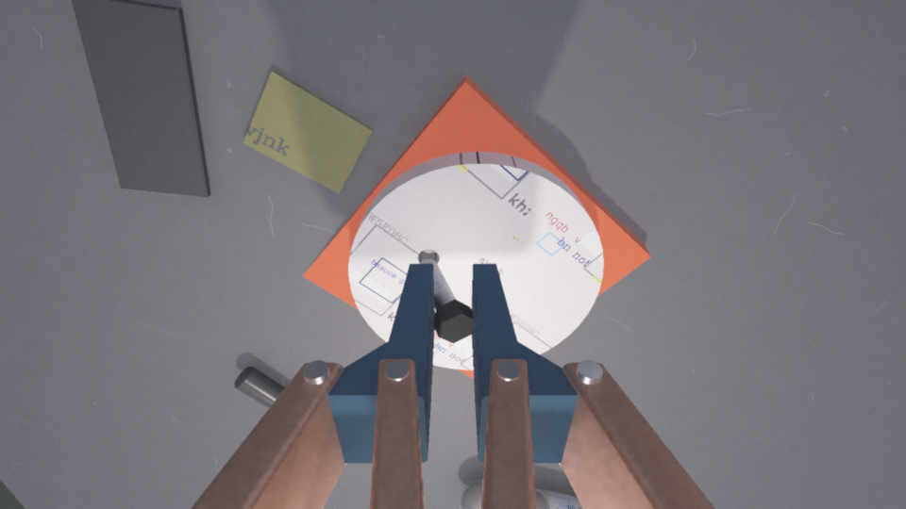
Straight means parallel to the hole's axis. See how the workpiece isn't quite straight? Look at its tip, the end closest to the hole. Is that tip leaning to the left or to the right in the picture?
Left

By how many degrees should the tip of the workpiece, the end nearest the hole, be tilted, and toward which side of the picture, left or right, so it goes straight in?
18° to the right

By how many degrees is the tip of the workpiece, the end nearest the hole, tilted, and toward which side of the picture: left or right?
18° to the left

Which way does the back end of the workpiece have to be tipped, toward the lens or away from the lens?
Away from the lens

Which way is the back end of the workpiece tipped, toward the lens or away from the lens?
Toward the lens

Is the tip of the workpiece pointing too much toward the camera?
No
